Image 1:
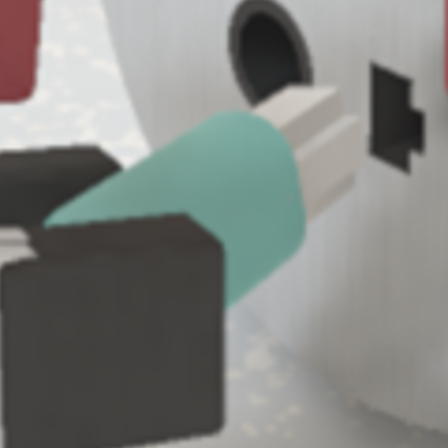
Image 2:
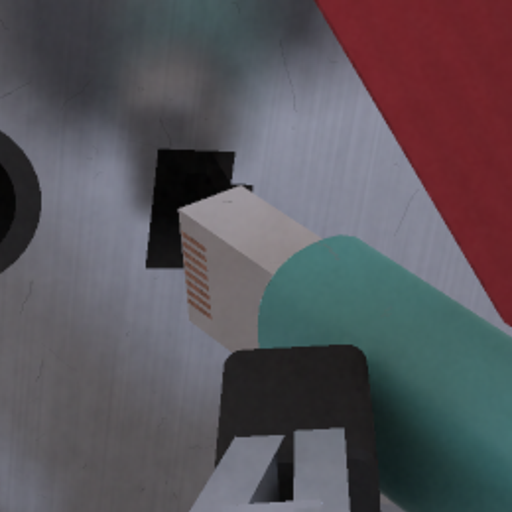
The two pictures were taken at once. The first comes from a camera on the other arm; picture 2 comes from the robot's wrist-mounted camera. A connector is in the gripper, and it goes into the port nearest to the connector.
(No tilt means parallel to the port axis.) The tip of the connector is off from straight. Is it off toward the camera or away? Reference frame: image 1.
away

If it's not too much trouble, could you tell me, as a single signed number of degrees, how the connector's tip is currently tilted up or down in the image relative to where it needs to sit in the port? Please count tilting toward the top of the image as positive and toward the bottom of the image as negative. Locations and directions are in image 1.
+9°

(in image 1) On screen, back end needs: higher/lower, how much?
Higher, 9°

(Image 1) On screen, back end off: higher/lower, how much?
Lower, 9°

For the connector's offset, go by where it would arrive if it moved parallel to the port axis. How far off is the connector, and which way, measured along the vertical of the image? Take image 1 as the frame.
1 mm toward the top

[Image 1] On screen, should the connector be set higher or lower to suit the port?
lower

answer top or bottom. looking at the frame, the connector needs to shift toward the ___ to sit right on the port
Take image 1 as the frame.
bottom

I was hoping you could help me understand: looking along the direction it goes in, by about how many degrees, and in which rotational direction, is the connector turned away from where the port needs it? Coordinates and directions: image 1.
12° counterclockwise

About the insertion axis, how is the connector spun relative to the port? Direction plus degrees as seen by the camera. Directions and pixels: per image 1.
CCW 12°

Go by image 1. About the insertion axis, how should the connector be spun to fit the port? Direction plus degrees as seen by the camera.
CW 12°
